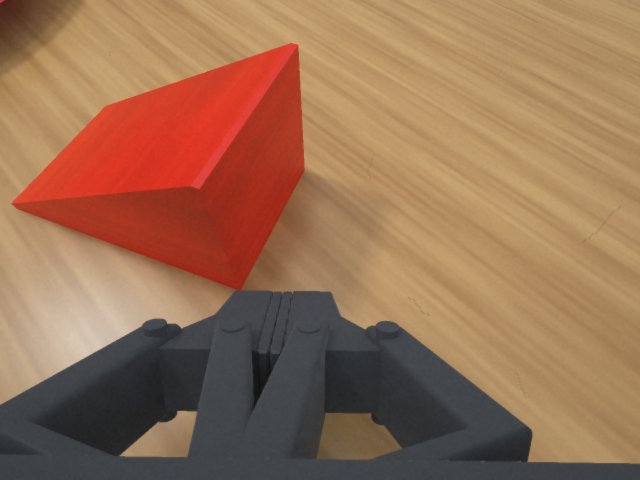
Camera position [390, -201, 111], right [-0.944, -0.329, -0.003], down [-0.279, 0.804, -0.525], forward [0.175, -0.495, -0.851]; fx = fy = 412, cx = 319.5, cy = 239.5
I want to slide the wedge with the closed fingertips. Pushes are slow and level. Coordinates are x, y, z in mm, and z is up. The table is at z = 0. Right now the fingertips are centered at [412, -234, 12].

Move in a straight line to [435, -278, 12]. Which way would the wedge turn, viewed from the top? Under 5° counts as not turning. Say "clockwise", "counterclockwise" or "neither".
counterclockwise

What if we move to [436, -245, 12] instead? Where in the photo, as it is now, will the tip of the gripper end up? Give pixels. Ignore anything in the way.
[214, 253]

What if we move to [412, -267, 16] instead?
[325, 205]

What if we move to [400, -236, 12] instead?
[327, 324]
